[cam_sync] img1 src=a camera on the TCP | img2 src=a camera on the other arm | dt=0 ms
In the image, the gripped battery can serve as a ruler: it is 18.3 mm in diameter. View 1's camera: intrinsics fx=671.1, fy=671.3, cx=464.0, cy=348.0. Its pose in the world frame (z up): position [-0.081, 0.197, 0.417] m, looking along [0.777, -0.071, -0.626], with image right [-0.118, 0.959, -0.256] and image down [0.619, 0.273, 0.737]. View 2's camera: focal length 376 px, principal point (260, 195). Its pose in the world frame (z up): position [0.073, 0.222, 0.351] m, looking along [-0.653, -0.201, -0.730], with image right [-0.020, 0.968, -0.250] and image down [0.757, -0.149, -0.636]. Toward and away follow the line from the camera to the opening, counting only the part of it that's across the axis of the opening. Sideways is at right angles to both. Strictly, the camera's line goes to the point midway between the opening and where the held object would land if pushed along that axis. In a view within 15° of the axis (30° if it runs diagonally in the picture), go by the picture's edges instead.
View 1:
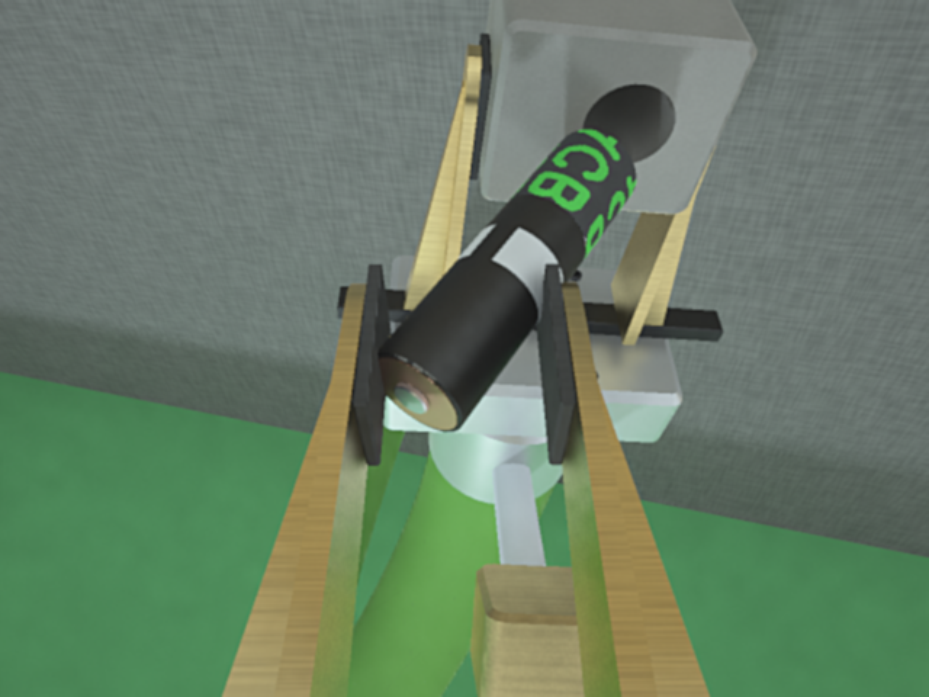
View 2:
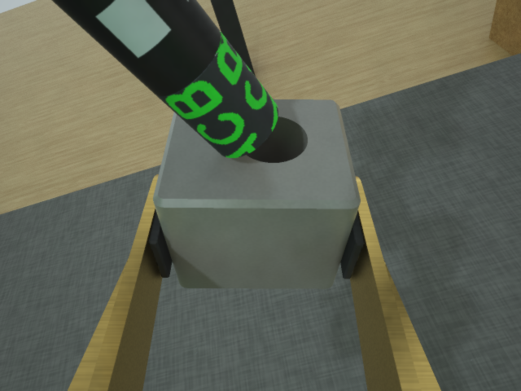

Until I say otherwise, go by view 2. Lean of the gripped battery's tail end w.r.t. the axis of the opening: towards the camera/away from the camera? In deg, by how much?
7 degrees towards

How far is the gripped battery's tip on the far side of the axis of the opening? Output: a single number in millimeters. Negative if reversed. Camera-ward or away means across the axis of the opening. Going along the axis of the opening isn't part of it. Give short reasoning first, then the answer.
View 2: tip at (246, 127), opening at (272, 138)
View 1: tip at (595, 168), opening at (628, 126)
Let g be the gap along the axis, d the offset away from view 2's camera, and s the offset to the right in view 2
s ≈ -6.6 mm
In view 2 it looks 2.3 mm out along the axis: 0.76 g + 0.65 d + 0.03 s = 2.3
In view 1 it looks 5.8 mm out along the axis: 0.58 g - 0.71 d + 0.4 s = 5.8
Solving: g = 7.9 mm, d = -5.4 mm
Final answer: -5.4

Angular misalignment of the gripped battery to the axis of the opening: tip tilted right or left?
Right

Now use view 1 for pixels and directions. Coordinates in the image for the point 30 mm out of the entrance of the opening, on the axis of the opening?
(654, 222)

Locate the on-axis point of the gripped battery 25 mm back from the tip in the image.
(536, 242)

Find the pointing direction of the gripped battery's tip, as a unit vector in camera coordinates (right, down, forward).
[0.54, -0.69, 0.48]

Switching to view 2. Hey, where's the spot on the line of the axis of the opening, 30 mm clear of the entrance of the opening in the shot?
(277, 27)

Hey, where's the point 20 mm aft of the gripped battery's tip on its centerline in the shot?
(192, 69)

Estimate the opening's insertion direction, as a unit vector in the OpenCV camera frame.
[-0.01, 0.65, 0.76]

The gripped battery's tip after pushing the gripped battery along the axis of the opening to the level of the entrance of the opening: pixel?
(247, 151)

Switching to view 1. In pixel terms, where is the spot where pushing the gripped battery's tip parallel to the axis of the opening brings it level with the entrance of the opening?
(591, 145)
